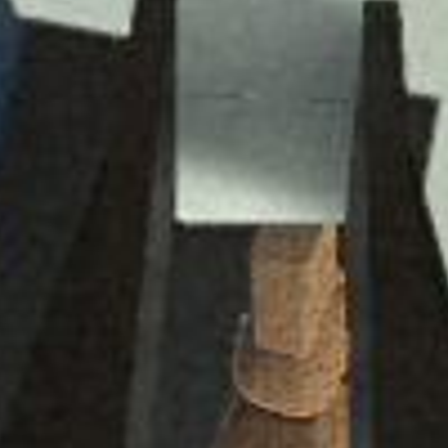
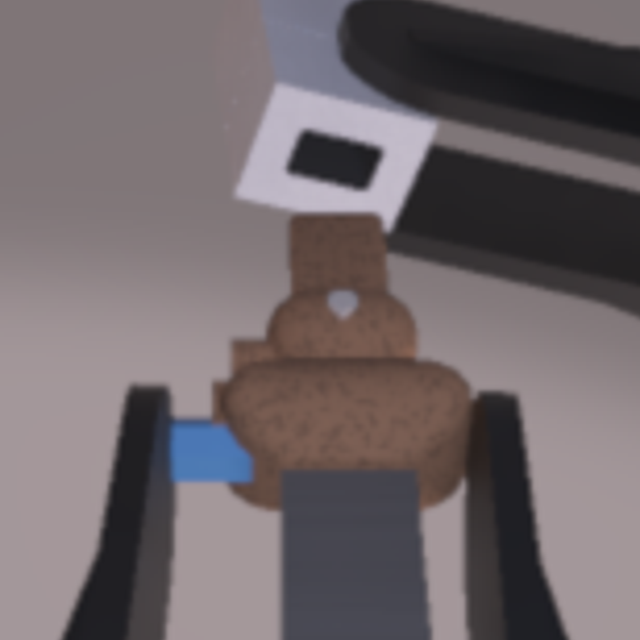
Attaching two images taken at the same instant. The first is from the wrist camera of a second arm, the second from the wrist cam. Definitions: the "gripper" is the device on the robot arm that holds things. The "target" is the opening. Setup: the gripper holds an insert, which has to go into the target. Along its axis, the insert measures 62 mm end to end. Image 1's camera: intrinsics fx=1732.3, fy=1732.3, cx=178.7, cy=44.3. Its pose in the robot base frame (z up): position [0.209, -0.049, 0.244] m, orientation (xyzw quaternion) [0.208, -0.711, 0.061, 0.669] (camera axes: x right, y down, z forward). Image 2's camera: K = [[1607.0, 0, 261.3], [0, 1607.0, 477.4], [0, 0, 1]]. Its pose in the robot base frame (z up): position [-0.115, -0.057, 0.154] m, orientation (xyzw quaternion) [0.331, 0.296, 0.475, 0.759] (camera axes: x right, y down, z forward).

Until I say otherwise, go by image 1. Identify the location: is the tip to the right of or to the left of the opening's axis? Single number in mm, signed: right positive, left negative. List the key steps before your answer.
Tip at [293, 222], opening at [259, 148]
Gap along the axis ≈ 9.8 mm
Pushed straight in, it lands at [297, 149]
Its miss has a component of 37.5 px right
Scale that way ≈ 10.42 px/mm
Offset = 37.5 / 10.42 = 3.6 mm
=> 3.6
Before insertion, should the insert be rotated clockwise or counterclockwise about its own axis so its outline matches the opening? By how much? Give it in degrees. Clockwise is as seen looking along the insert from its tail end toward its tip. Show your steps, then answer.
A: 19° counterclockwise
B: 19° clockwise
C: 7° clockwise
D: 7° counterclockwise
Across its tip, its midline runs from [264, 215] to [321, 229]
Matched to the opening, that would run from [263, 223] to [323, 221]
So it's rolled about 19° counterclockwise
=> B
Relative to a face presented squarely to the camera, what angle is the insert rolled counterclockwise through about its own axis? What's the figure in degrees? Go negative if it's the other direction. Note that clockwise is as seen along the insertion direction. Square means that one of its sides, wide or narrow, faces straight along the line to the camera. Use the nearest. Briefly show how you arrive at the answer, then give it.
Across its tip, its midline runs from [264, 215] to [321, 229]
Square to the camera, that would run from [263, 223] to [323, 222]
So it's rolled about 18° counterclockwise
=> 18
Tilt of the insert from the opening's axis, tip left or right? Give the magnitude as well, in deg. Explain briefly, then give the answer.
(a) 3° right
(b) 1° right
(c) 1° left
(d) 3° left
Tip at [293, 222]
30 mm back along its center line: [297, 396]
If it were straight, that would be at [282, 416]
The difference has a component of 14.1 px right
At about 9.03 px/mm, that's 14.1 / 9.03 = 1.6 mm
Its tail end leans asin(1.6 / 30) = 3° that way, so its tip points left
=> d
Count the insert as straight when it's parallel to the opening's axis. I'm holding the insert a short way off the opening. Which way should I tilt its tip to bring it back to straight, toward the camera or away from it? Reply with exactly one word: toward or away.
away
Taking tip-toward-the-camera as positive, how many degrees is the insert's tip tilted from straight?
5 degrees
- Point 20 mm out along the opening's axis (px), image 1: [254, 292]
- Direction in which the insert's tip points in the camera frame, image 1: [-0.06, -0.72, -0.69]
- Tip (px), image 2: [336, 233]
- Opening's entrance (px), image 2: [335, 160]
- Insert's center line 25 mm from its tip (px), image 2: [342, 379]
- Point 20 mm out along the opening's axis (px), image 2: [359, 261]
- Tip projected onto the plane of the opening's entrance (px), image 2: [325, 186]
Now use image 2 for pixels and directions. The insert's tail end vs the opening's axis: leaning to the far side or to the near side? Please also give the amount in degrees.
0°
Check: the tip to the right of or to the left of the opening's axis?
Left
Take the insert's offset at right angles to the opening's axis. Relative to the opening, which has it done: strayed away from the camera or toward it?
away
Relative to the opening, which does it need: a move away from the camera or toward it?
toward
